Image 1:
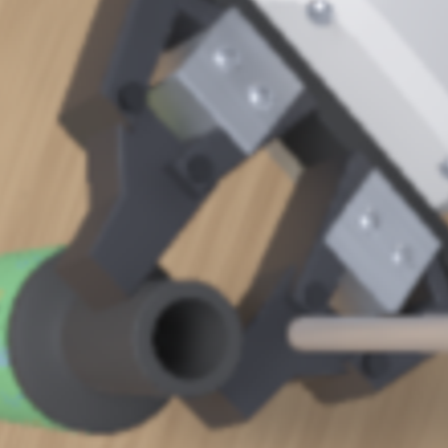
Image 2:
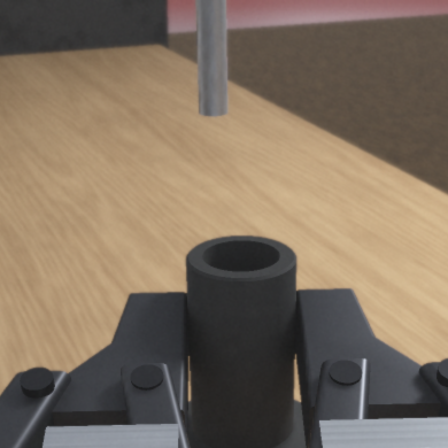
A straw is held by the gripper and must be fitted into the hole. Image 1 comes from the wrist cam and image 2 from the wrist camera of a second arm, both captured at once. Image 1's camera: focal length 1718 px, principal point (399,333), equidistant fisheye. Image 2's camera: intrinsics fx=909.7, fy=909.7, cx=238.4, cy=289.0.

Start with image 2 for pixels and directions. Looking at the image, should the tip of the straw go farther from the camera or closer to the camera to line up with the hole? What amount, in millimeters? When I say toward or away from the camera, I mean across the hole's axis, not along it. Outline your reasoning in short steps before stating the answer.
Image 2: tip at (213,112), hole at (241,255)
Image 1: tip at (302,333), hole at (189,338)
Let g be the gap along the axis, d the offset away from image 2's camera, and s the offset to the right in image 2
s ≈ -3.8 mm
In image 2 it looks 19.9 mm out along the axis: 0.92 g + 0.4 d + 0.01 s = 19.9
In image 1 it looks 14.9 mm out along the axis: 0.4 g - 0.64 d - 0.66 s = 14.9
Solving: g = 23.7 mm, d = -4.6 mm
Answer: Farther, 4.6 mm
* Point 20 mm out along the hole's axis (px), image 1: (250,339)
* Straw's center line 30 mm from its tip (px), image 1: (420,333)
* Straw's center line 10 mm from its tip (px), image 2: (211,39)
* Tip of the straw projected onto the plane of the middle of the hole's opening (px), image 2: (216,268)
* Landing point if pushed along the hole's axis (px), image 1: (227,333)
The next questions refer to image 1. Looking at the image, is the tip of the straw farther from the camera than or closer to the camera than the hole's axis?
Farther
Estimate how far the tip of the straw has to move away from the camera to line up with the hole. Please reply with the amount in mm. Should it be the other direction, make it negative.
-5.9
